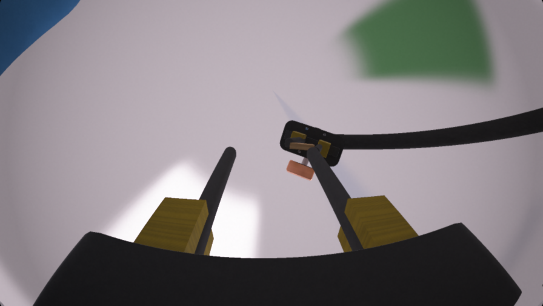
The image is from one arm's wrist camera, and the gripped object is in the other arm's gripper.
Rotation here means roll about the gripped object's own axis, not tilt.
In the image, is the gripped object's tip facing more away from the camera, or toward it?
toward
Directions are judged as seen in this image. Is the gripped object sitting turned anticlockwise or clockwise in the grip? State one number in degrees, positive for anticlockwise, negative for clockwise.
+13.4
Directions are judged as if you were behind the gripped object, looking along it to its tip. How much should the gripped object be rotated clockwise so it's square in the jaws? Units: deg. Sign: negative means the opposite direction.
-13.4
